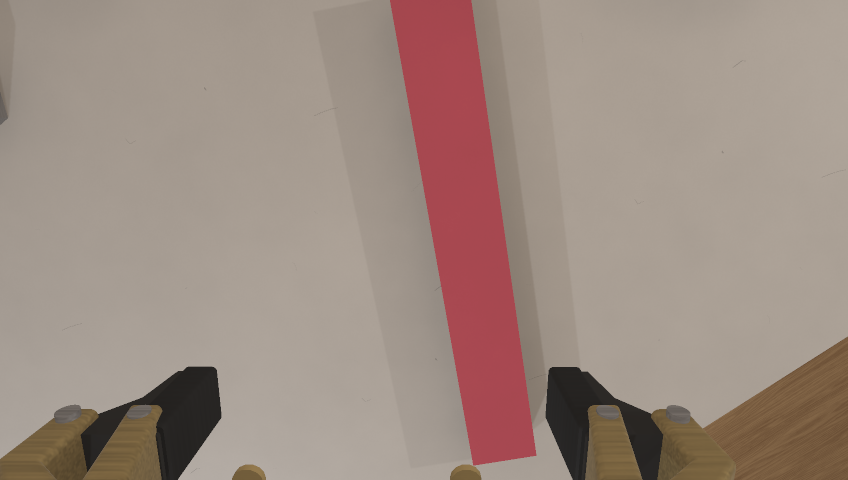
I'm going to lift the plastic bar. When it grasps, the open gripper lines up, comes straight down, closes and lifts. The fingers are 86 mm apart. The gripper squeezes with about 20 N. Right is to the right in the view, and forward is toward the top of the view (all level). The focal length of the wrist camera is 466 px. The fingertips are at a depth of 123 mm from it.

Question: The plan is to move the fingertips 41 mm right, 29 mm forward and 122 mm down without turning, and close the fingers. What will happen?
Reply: It's held firmly, and lifts cleanly.

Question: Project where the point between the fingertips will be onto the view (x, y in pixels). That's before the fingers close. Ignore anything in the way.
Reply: (483, 210)

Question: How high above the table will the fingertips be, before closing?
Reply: 11 mm
